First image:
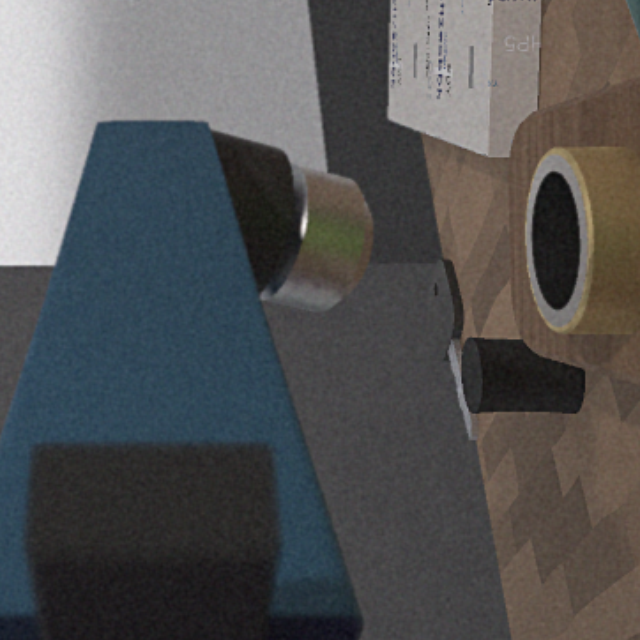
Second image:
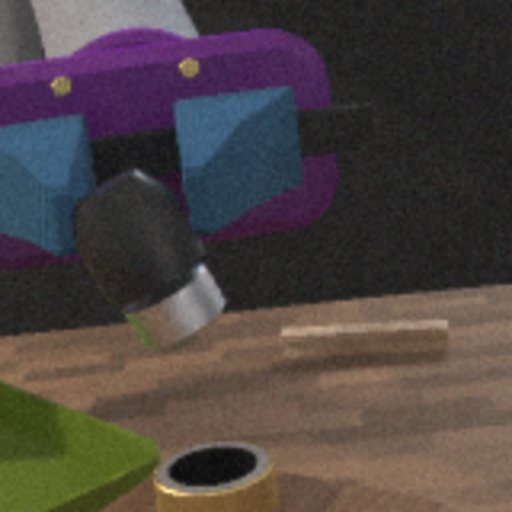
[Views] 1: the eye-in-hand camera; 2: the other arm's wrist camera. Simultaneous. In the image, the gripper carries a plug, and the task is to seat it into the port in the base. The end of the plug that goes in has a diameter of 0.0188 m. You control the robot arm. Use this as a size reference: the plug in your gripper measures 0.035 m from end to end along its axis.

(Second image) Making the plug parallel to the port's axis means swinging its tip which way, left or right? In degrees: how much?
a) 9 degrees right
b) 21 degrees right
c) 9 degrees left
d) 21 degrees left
d

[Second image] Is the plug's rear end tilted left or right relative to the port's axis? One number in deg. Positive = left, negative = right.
21

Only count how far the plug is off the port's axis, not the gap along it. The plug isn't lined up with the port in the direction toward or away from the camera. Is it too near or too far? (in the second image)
Too far

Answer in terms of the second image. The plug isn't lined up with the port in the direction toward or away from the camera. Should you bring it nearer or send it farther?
Nearer
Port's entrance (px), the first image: (554, 240)
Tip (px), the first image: (348, 249)
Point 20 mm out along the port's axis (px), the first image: (410, 240)
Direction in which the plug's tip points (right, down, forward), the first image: [0.93, 0.24, 0.27]
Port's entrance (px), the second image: (212, 466)
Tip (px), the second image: (191, 334)
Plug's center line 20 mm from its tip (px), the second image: (142, 250)
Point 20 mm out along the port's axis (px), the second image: (199, 377)
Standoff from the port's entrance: 28.8 mm
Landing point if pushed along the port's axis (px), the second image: (210, 462)
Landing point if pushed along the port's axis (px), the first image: (558, 248)
